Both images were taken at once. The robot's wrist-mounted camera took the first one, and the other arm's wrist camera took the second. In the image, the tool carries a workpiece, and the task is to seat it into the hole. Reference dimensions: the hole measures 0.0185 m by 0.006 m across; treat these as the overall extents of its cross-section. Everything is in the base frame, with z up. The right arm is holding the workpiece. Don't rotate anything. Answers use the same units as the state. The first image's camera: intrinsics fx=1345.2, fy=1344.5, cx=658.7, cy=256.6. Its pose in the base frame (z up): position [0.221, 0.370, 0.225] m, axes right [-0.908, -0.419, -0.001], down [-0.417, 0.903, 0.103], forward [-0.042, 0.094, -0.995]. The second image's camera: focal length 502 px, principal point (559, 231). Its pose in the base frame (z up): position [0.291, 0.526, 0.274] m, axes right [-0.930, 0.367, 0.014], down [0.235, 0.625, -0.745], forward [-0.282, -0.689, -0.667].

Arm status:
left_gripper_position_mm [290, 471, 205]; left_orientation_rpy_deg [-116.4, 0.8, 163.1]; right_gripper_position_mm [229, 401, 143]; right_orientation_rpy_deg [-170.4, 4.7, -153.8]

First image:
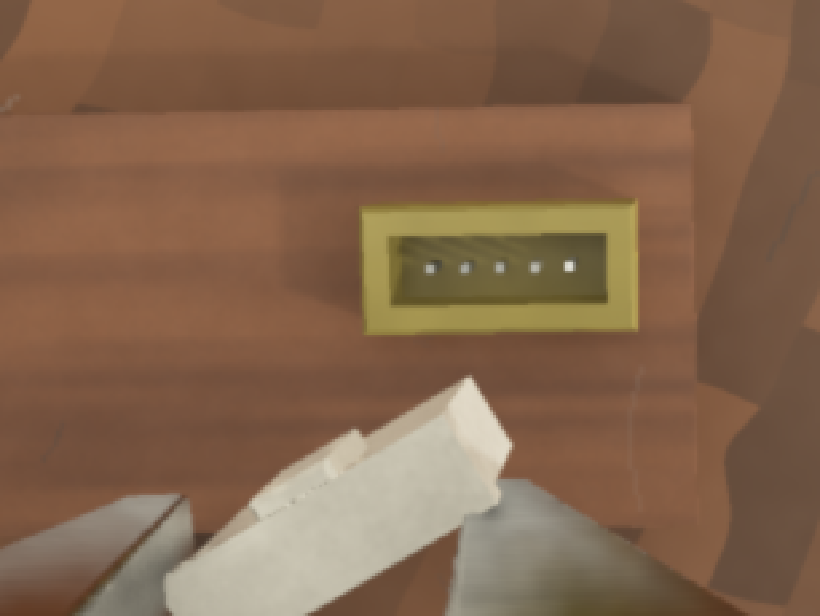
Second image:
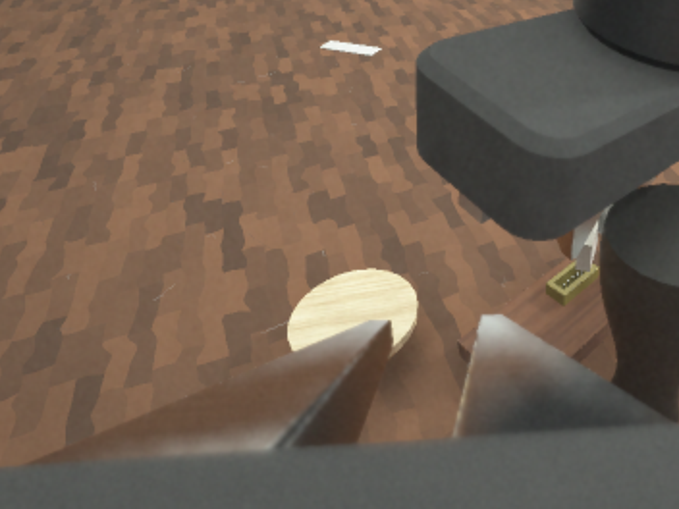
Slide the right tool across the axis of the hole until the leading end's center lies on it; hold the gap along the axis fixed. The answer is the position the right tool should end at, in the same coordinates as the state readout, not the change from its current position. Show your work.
Now at [229, 401, 143]
Move by [0, -13, 0]
x: 229 + 0 = 229
y: 401 - 13 = 388
z: 143 + 0 = 143
Answer: [229, 388, 143]
